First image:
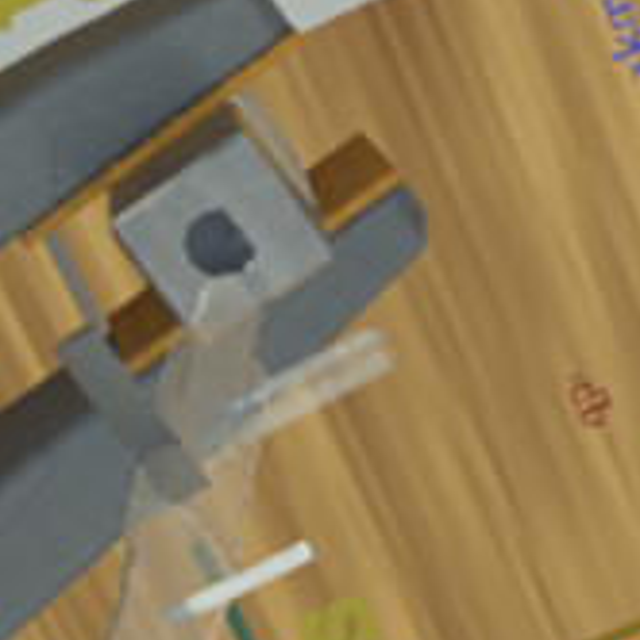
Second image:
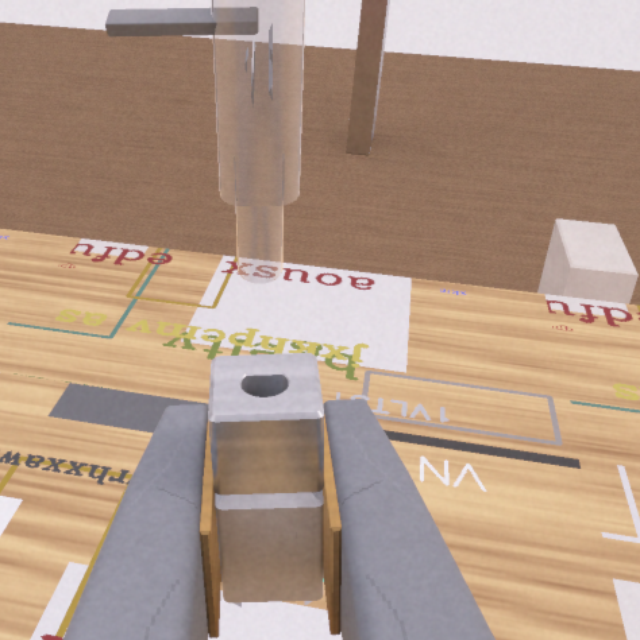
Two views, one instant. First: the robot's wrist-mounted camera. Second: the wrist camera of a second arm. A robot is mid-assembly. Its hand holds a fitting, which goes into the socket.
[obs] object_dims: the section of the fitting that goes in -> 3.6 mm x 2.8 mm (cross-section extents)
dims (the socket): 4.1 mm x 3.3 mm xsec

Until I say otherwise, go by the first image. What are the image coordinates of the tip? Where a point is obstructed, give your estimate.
(233, 301)
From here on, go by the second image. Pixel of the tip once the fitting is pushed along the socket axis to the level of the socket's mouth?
(264, 381)
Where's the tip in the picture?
(260, 270)
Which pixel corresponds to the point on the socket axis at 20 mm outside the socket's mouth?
(256, 162)
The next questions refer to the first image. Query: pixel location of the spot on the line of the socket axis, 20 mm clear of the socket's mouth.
(243, 358)
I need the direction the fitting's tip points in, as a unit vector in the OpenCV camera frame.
[0.21, -0.52, 0.83]
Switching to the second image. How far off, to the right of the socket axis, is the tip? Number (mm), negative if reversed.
0.0
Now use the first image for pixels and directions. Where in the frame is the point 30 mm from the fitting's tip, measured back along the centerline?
(168, 604)
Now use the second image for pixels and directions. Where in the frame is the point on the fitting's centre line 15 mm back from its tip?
(258, 98)
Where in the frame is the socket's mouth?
(264, 382)
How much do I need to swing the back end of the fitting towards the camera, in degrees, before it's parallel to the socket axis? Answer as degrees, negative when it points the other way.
-12
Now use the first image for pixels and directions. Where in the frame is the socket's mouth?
(221, 244)
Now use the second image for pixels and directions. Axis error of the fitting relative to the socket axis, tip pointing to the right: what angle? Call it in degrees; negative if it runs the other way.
-1
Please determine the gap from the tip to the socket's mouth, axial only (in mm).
11.0 mm
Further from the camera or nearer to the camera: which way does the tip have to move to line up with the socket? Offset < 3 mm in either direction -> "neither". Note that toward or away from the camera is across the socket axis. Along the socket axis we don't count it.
neither
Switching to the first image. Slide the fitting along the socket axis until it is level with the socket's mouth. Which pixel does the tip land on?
(222, 243)
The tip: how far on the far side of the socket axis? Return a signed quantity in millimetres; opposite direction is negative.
0.0
